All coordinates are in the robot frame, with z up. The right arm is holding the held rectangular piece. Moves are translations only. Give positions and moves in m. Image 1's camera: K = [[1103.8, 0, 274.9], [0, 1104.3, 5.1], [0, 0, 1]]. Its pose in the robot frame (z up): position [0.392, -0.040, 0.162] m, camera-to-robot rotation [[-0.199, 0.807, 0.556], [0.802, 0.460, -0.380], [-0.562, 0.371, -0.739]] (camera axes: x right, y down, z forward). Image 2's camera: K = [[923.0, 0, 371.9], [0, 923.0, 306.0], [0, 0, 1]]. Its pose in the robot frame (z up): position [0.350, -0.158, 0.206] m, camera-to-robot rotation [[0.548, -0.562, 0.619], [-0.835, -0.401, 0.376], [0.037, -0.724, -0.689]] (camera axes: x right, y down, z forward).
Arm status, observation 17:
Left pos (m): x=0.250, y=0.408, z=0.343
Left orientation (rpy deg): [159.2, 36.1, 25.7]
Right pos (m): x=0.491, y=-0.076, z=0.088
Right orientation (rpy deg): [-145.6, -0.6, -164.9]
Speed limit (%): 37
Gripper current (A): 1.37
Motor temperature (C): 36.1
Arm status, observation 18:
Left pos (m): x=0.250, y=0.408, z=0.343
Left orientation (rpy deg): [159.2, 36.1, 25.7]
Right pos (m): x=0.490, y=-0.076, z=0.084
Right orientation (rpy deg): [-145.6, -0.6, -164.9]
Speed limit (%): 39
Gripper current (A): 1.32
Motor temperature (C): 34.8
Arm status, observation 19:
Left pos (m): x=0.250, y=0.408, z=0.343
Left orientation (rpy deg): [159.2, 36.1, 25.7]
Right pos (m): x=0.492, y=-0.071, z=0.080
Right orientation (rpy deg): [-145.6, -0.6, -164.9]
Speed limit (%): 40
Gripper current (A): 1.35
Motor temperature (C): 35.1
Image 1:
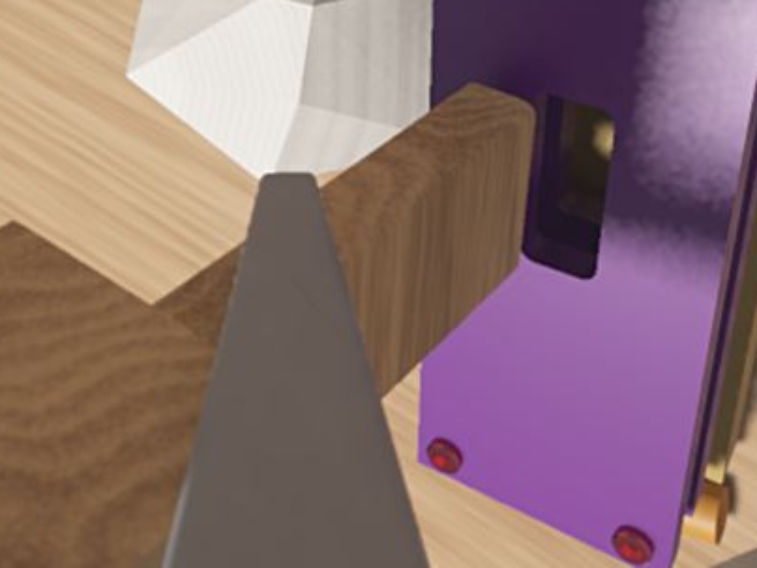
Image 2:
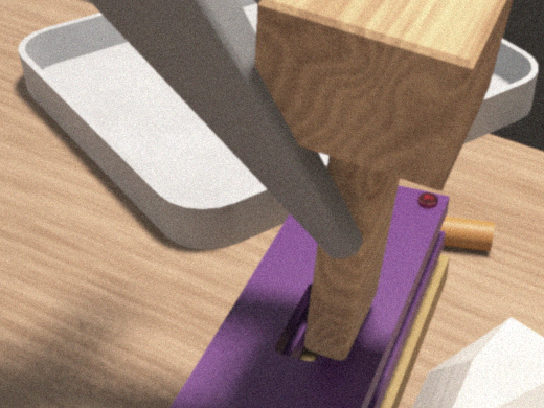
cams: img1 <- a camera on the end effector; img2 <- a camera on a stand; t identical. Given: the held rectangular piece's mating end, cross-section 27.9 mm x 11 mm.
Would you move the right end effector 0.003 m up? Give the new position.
x=0.492, y=-0.071, z=0.083
